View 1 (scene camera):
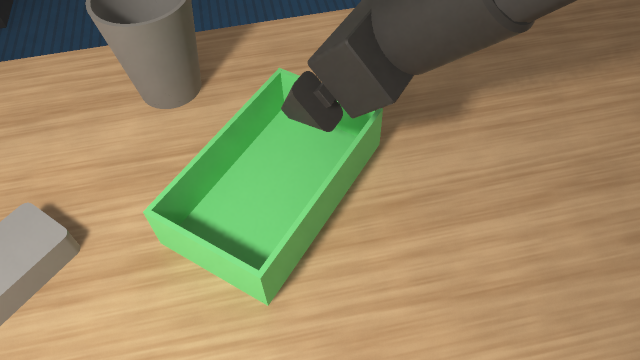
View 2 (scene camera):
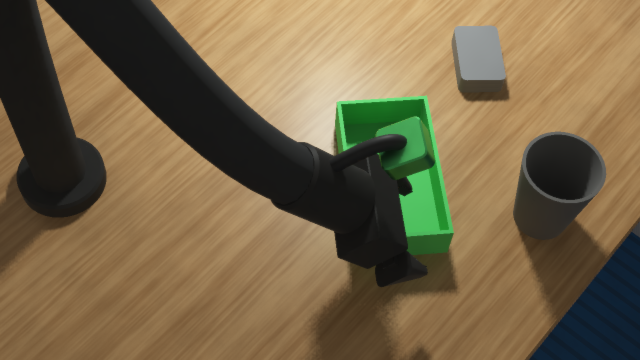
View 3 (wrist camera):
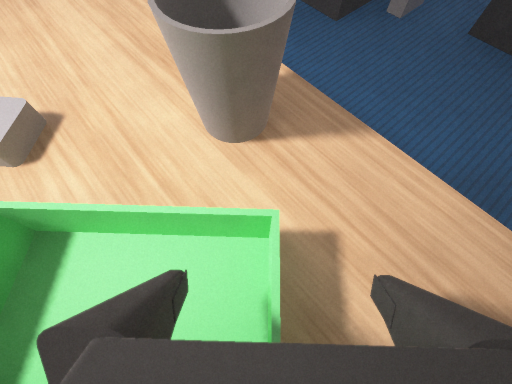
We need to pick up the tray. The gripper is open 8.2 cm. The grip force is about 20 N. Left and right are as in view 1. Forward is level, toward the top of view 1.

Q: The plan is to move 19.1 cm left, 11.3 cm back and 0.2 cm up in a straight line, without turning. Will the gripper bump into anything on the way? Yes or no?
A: No
